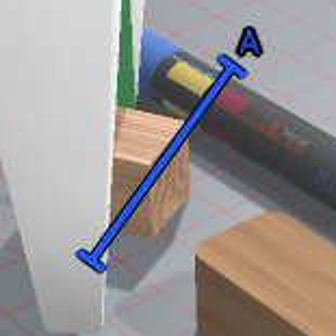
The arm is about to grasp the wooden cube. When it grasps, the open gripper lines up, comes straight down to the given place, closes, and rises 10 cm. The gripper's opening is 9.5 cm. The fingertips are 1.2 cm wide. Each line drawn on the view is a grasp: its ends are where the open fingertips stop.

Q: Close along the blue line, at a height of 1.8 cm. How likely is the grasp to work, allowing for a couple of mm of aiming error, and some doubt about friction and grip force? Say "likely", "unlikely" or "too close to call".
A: likely
